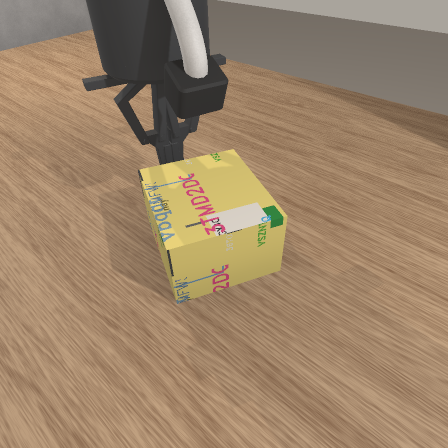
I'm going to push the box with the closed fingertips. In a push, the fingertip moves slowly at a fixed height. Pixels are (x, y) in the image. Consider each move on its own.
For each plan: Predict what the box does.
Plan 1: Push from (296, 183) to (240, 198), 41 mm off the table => It slides along with almost no turn.
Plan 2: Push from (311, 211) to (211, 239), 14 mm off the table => It slides, and turns clockwise by about 20° (seen from above).
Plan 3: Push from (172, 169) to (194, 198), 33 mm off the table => It slides along with almost no turn.
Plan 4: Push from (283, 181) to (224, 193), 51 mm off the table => It slides along with almost no turn.
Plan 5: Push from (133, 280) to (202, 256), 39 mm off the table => It slides, and turns counterclockwise by about 20° (seen from above).
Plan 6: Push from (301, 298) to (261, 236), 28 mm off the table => It slides, and turns counterclockwise by about 10° (seen from above).
